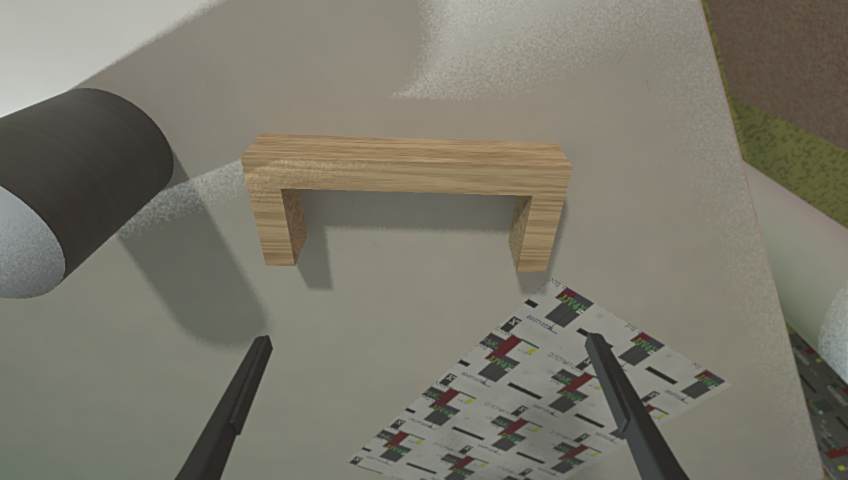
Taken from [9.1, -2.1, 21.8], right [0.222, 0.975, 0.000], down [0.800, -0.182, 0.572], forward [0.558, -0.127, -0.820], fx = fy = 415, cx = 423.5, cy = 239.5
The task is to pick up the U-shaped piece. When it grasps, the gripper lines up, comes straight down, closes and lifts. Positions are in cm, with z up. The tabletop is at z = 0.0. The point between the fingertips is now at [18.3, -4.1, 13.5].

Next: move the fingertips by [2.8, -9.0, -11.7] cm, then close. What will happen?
It's held firmly, and lifts cleanly.

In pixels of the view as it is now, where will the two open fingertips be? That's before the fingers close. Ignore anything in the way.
[211, 242] and [366, 241]

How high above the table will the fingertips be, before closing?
1.8 cm

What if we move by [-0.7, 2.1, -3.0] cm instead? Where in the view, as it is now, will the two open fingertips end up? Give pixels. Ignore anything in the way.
[346, 249] and [620, 246]

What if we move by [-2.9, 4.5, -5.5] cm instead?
[403, 145] and [667, 141]

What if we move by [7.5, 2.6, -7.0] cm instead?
[418, 326] and [594, 324]

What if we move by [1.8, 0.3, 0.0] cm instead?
[305, 378] and [596, 375]
